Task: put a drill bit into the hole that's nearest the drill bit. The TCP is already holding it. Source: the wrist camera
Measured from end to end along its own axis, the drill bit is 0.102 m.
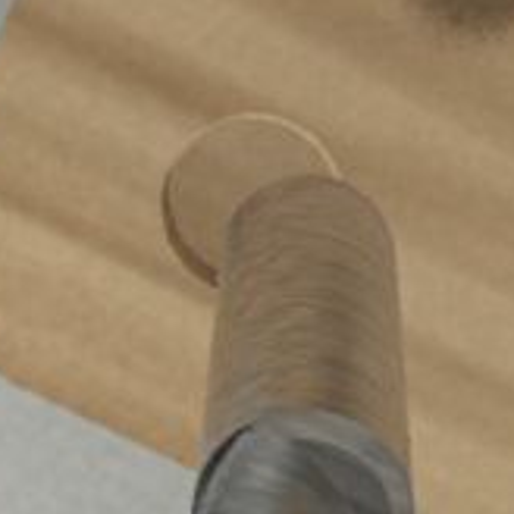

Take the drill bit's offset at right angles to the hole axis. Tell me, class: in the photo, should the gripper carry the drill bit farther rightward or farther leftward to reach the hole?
It should carry it farther leftward.
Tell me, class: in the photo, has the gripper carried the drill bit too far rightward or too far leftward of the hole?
It has carried it too far rightward.
